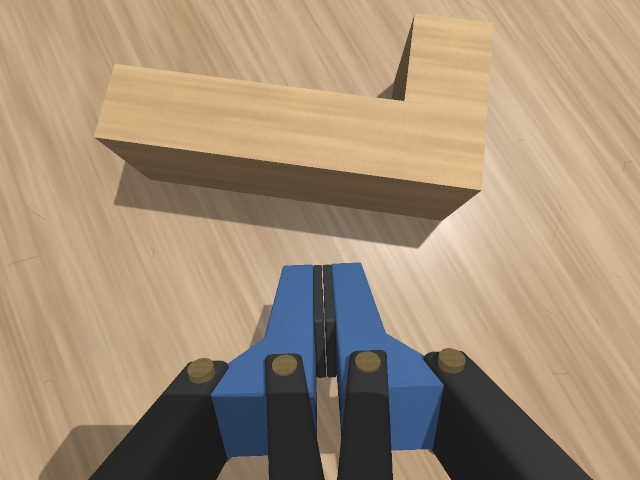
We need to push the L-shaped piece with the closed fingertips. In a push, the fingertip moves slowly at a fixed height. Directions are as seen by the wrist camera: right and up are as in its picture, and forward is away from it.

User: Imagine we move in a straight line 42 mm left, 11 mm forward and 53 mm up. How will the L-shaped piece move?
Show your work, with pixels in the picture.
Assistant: The push goes from (323, 291) to (190, 117).
In the picture, it goes mostly up.
The center of mass is at (325, 138). Projected to the push's height, it's at (325, 125).
The push's line passes left of the center of mass.
Pushing up, left of the center of mass, turns it clockwise.
Answer: It slides, and turns clockwise by about 20° (seen from above).

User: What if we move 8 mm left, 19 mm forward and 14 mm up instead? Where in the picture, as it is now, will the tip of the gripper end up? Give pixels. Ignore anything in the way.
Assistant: (299, 242)

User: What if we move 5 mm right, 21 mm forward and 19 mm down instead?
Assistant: (337, 337)
